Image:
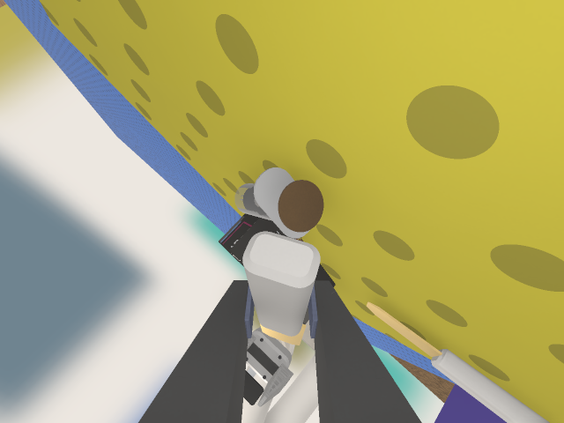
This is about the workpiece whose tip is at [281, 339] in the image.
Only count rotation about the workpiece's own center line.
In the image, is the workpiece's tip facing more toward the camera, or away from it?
Away
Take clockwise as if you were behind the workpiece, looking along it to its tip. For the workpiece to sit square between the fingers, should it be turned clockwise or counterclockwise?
Counterclockwise
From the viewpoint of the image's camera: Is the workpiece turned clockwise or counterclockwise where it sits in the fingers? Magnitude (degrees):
18 degrees clockwise
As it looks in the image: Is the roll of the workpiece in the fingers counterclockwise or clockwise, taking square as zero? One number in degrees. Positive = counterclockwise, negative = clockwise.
-18
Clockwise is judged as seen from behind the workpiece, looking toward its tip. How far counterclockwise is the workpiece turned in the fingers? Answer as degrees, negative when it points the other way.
-18
